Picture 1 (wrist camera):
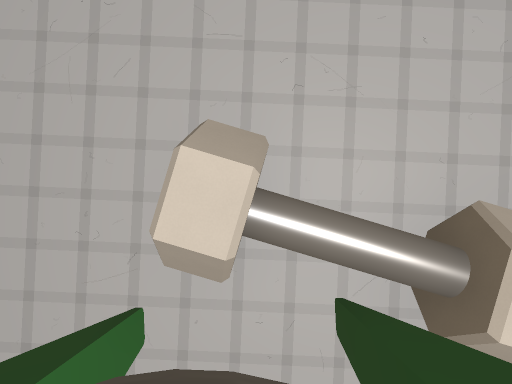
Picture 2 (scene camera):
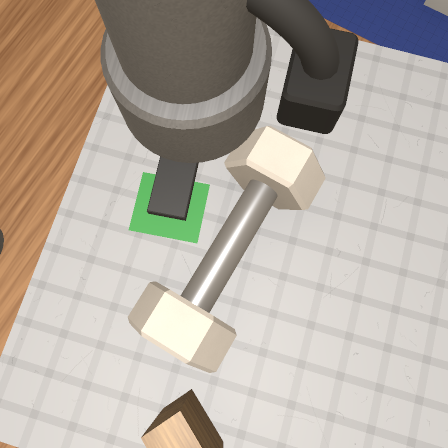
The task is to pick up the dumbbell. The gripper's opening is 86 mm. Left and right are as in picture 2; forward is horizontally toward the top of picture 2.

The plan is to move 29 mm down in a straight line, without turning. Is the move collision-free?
Yes.
